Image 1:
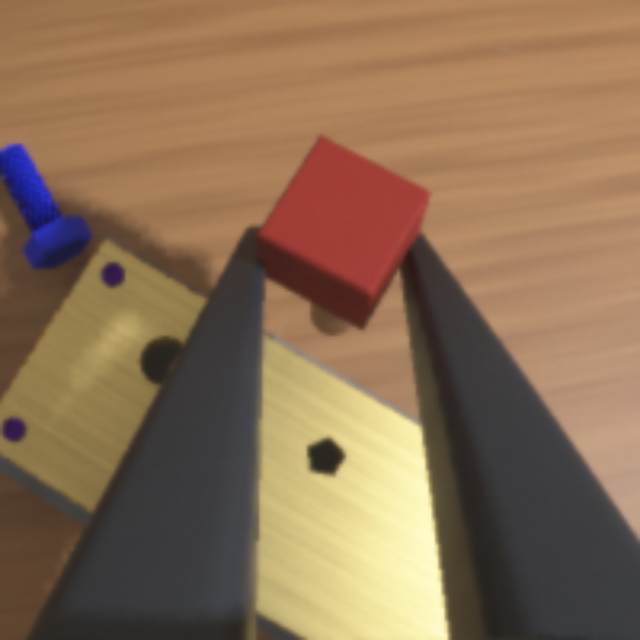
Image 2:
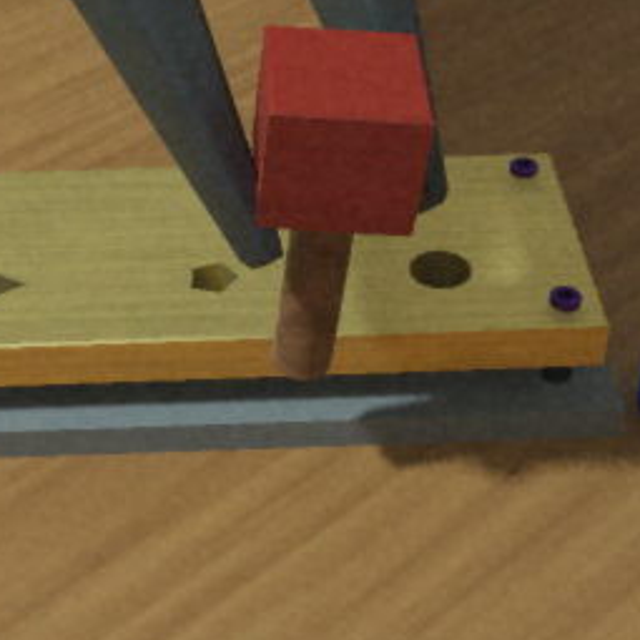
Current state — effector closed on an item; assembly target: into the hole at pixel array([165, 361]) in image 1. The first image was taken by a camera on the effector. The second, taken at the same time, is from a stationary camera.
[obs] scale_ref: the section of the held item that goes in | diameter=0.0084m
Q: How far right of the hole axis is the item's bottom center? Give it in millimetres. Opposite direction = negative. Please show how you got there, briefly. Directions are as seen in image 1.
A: Bottom at (332, 314), hole at (165, 361)
Gap along the axis ≈ 3.4 mm
Pushed straight in, it lands at (330, 318)
Its miss has a component of 165.2 px right
Scale that way ≈ 5.22 px/mm
Offset = 165.2 / 5.22 = 31.6 mm
=> 31.6

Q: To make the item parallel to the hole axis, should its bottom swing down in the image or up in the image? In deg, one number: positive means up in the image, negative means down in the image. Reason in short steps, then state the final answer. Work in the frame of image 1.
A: Bottom at (332, 314)
30 mm back along its center line: (339, 257)
If it were straight, that would be at (352, 276)
The difference has a component of 19.3 px up in the image
At about 5.92 px/mm, that's 19.3 / 5.92 = 3.3 mm
Its tail end leans asin(3.3 / 30) = 6° that way, so its bottom points down in the image
=> 6

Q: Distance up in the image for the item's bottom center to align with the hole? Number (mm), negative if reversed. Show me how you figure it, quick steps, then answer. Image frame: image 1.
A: Bottom at (332, 314), hole at (165, 361)
Gap along the axis ≈ 3.4 mm
Pushed straight in, it lands at (330, 318)
Its miss has a component of 45.9 px up in the image
Scale that way ≈ 5.13 px/mm
Offset = 45.9 / 5.13 = 8.9 mm
=> -8.9

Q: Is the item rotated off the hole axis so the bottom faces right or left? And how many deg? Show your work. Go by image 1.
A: Bottom at (332, 314)
30 mm back along its center line: (339, 257)
If it were straight, that would be at (352, 276)
The difference has a component of 12.5 px left
At about 6.07 px/mm, that's 12.5 / 6.07 = 2.1 mm
Its tail end leans asin(2.1 / 30) = 4° that way, so its bottom points right
=> Right, 4°
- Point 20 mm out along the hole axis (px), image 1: (160, 342)
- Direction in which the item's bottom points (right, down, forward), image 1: [0.00, 0.37, 0.93]
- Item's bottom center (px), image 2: (301, 359)
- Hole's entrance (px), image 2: (440, 269)
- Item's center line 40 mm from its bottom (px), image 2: (338, 127)
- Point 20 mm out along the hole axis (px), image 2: (447, 161)
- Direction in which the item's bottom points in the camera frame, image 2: [-0.08, 0.76, 0.64]
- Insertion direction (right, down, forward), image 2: [0.03, 0.80, 0.60]
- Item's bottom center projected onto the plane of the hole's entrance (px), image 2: (301, 377)

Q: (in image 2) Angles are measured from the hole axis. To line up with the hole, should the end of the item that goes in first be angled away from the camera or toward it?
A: toward

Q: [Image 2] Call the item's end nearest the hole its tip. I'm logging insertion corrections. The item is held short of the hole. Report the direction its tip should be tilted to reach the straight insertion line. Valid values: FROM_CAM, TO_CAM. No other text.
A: TO_CAM
